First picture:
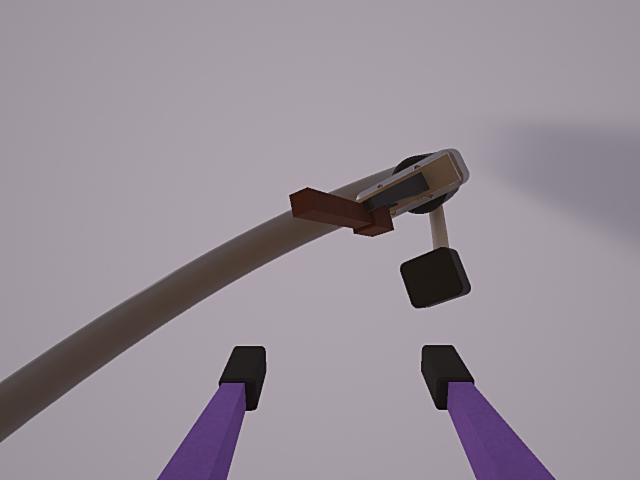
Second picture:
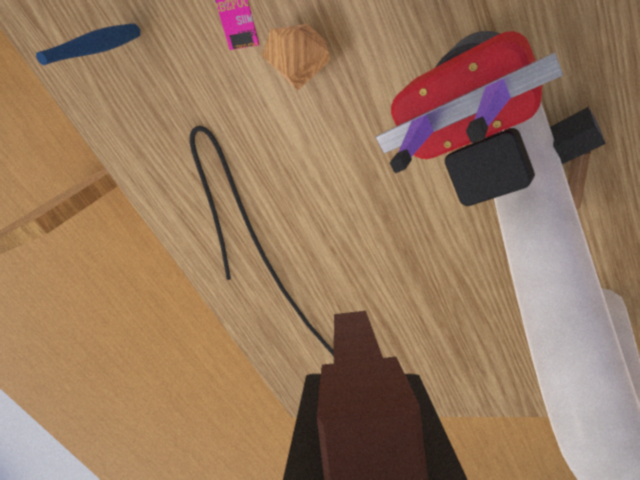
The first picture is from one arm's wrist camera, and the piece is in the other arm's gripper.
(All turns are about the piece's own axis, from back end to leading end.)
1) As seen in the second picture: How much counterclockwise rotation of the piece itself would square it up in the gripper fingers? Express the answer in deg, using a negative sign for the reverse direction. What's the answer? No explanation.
-6
